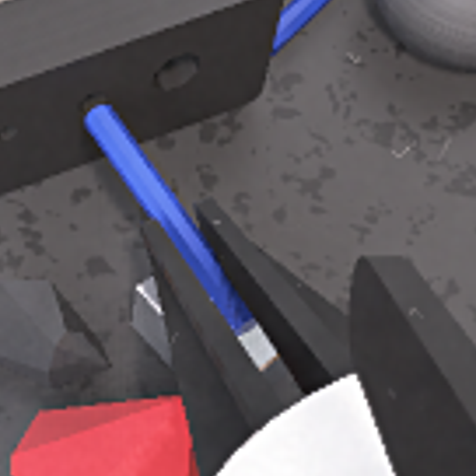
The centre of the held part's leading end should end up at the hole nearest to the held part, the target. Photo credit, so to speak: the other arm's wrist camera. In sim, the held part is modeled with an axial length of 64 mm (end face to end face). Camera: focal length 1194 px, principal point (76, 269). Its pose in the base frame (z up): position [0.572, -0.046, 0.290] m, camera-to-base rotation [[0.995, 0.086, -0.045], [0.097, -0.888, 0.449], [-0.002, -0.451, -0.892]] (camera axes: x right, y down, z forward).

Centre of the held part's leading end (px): (97, 115)
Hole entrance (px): (92, 102)
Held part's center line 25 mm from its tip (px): (152, 193)
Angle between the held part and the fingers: 40°
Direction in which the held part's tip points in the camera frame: [-0.51, -0.77, 0.38]
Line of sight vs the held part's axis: 62°
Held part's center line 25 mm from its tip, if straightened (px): (141, 198)
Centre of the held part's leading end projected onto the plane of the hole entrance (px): (85, 93)
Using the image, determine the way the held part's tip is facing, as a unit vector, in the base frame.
[-0.59, 0.81, 0.01]
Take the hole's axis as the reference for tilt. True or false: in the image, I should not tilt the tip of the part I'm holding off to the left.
True
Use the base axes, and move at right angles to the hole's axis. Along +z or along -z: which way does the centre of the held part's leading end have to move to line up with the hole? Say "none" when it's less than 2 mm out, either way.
-z
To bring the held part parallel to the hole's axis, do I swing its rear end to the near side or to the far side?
Near side
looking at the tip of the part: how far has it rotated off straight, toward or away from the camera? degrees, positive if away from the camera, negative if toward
-2°
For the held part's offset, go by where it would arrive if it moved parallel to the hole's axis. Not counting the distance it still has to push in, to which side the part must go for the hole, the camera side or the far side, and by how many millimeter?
To the far side, 5.4 mm.
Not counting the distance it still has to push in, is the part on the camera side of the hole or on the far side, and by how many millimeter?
On the camera side, 5.4 mm.
